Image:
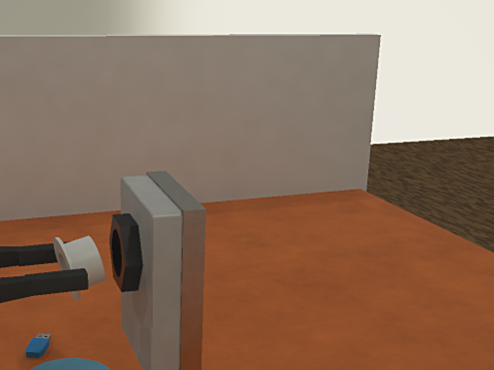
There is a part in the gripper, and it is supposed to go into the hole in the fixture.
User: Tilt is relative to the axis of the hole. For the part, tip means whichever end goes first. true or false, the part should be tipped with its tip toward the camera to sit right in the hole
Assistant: true
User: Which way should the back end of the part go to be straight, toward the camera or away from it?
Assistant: Away from the camera, by 2°.
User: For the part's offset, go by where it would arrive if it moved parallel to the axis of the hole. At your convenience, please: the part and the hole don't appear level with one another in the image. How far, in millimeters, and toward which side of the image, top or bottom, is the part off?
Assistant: Toward the bottom, 2.6 mm
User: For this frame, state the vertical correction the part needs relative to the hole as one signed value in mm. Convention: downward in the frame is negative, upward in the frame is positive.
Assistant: +2.6 mm
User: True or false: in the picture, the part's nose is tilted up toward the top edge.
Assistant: True
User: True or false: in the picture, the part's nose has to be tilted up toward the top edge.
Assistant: False
